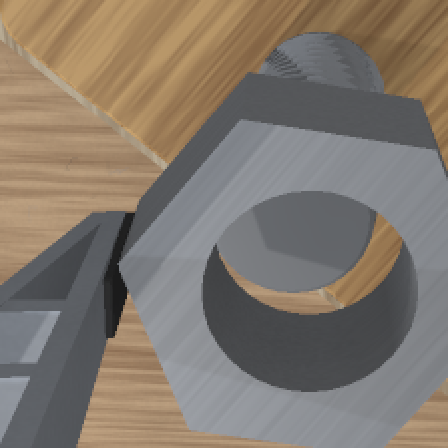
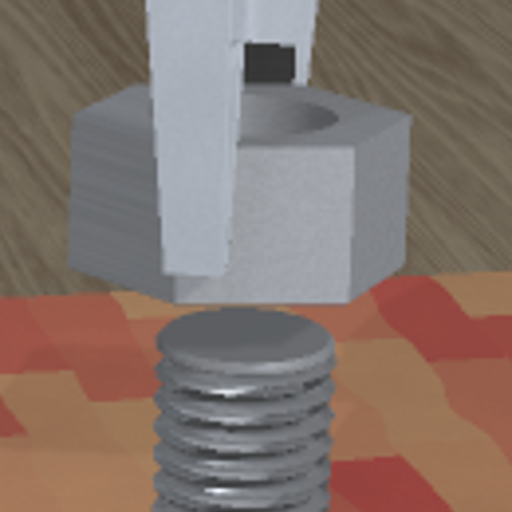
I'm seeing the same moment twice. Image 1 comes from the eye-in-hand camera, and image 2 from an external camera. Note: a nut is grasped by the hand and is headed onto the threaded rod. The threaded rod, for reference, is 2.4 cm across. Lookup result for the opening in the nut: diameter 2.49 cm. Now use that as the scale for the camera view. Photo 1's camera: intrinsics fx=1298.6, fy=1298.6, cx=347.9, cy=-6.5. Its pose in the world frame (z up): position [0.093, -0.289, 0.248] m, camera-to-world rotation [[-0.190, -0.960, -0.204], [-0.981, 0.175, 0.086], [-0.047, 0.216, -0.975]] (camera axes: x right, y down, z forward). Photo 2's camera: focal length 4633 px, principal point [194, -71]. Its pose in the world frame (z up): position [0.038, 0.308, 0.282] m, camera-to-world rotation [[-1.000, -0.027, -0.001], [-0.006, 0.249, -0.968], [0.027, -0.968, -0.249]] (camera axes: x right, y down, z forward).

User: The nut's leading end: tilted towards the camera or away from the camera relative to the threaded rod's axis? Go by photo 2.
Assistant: towards
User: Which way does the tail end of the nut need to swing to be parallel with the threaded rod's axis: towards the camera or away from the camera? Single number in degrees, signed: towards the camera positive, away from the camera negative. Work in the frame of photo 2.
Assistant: 4.6
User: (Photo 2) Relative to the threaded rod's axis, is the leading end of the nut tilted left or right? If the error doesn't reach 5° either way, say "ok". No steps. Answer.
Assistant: ok
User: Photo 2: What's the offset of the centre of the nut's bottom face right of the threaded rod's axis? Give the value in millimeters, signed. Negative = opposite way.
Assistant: -1.5
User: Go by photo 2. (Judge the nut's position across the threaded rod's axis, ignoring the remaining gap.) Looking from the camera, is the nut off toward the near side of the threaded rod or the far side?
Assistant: Far side
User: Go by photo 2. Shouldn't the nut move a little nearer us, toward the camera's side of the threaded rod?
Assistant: Yes
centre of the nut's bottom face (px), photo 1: [309, 225]
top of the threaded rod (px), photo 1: [290, 216]
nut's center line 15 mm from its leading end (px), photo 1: [310, 273]
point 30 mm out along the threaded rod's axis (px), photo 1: [266, 317]
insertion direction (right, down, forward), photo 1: [0.05, -0.22, 0.98]
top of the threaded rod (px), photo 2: [246, 335]
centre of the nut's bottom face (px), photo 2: [237, 268]
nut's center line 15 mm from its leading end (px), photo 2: [241, 155]
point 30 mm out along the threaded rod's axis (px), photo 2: [253, 113]
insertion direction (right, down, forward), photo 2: [-0.03, 0.97, 0.25]
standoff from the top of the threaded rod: 7.9 mm
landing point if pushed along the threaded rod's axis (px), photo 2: [235, 325]
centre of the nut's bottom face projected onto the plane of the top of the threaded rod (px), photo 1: [314, 202]
